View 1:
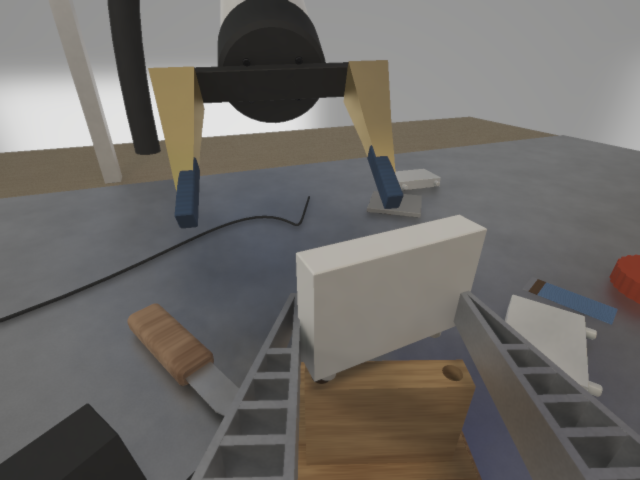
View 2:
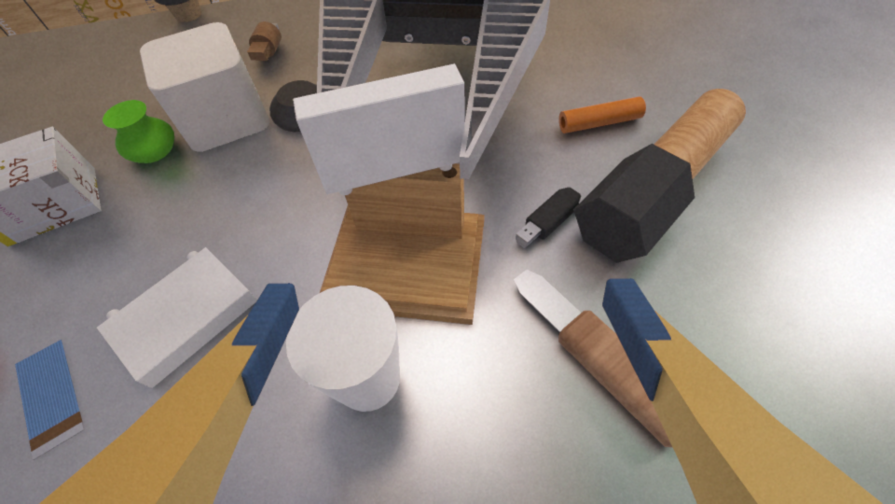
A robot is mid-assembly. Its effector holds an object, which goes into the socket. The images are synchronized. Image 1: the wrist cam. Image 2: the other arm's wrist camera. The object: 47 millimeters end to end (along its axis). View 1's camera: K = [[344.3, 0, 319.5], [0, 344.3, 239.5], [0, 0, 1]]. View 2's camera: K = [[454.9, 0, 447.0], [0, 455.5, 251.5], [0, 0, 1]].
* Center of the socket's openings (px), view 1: (387, 374)
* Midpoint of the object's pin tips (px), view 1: (383, 352)
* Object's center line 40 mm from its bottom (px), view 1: (395, 260)
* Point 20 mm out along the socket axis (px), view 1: (393, 331)
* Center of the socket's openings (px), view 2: (400, 168)
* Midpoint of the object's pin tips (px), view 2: (396, 178)
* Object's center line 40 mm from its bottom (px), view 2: (382, 106)
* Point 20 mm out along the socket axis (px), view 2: (394, 136)
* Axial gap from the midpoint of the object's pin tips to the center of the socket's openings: 2.1 mm
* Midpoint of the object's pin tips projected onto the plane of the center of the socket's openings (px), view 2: (397, 181)
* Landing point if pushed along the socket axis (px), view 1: (382, 356)
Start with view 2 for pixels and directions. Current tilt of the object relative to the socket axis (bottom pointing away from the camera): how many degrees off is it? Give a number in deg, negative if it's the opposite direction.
0
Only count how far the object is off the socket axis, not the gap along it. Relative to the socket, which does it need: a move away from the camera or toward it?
away
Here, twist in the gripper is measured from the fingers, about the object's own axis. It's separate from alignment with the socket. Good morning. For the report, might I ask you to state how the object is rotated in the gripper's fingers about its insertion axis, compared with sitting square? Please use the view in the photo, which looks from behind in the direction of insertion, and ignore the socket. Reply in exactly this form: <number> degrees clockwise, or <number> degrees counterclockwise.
24 degrees counterclockwise
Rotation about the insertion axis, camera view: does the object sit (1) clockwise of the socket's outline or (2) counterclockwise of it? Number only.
2
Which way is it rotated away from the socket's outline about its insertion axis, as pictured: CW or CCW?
CCW
